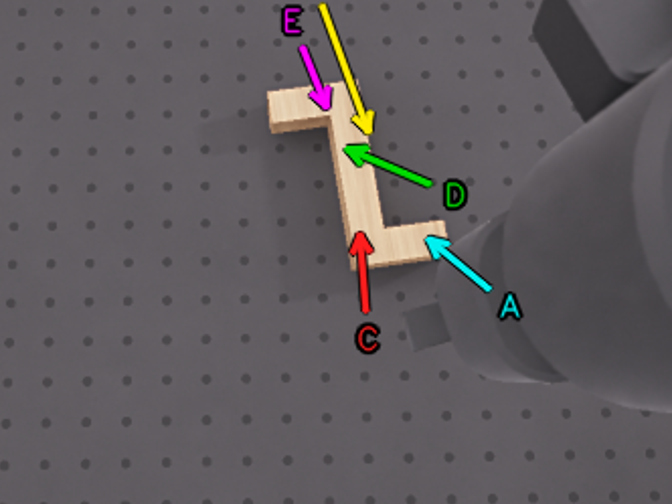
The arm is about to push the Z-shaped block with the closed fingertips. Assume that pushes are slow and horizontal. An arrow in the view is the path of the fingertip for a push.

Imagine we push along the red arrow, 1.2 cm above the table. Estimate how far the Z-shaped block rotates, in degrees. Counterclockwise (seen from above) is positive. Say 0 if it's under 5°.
0
